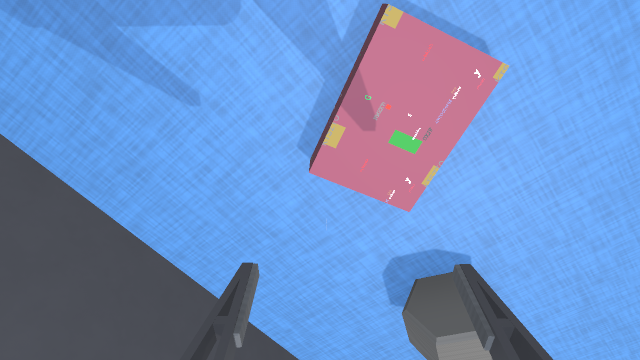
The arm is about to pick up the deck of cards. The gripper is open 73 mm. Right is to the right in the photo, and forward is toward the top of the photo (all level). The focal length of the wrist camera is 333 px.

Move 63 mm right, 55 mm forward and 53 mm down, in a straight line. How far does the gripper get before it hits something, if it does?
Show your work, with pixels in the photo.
Path of the gripper's tip: [355, 269] to [498, 88]
Height above the table: 87 mm to 34 mm
Nothing is in the way.
Answer: All the way

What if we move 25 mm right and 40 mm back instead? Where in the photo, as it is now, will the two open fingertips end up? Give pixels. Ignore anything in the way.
[324, 338] and [494, 340]

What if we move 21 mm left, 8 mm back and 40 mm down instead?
[233, 222] and [380, 222]
